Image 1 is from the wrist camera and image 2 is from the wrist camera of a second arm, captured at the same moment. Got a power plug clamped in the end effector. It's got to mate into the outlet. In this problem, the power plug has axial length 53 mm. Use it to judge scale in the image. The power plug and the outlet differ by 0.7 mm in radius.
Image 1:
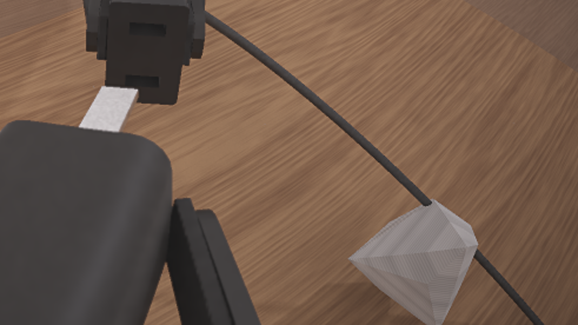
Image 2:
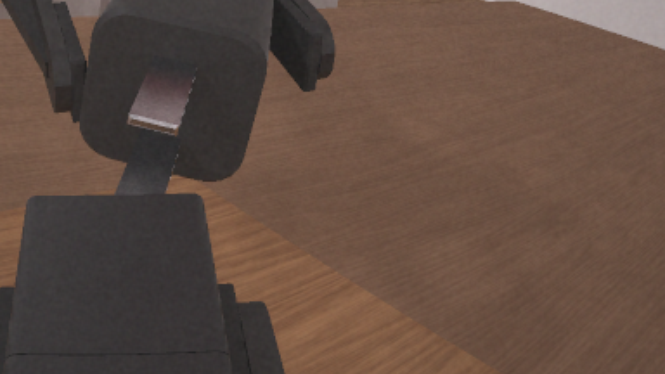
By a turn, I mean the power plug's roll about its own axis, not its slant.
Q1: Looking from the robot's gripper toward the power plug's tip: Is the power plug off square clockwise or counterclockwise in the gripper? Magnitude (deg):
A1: counterclockwise, 10 degrees
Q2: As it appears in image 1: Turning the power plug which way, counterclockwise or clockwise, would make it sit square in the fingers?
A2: clockwise
